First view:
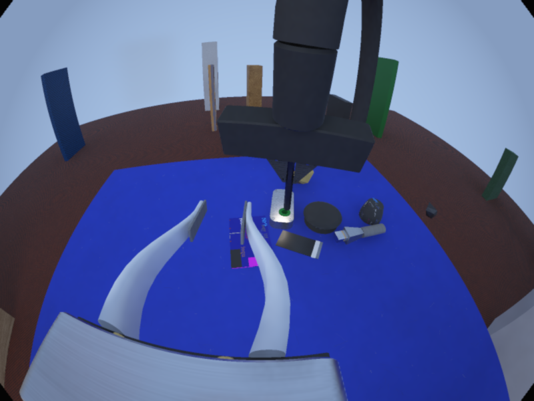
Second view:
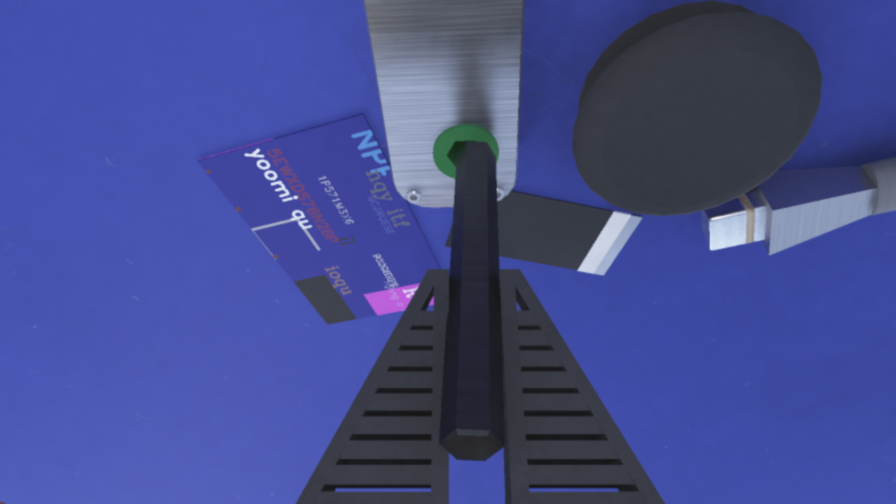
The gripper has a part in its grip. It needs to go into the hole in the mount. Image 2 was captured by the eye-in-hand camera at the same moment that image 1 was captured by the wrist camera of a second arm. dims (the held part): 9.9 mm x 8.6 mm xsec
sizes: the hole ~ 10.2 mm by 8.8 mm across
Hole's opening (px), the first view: (284,211)
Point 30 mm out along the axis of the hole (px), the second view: (466,235)
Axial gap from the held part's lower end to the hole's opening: 4 mm
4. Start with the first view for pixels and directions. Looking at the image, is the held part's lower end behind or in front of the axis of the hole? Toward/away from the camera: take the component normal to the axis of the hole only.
Behind
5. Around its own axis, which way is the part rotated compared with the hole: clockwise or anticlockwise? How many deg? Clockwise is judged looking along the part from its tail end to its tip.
3.3° clockwise
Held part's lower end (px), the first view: (286,208)
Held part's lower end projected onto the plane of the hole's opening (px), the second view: (476,146)
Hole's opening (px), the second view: (465,154)
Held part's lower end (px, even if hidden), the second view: (476,155)
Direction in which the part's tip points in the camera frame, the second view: [0.05, -0.67, 0.74]
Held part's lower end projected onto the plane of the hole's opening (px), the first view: (286,210)
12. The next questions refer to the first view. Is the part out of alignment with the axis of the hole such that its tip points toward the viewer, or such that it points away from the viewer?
Toward
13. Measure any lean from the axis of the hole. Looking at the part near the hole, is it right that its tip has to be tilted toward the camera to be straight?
No
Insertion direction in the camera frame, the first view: [-0.04, 0.77, 0.64]
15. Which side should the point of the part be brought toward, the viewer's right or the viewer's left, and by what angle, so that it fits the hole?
The viewer's left, 1.8°
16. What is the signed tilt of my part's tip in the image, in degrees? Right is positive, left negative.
1.8°
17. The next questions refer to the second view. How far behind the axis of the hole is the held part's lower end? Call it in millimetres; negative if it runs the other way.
-3
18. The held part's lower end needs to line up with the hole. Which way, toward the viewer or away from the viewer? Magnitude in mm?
3 mm away
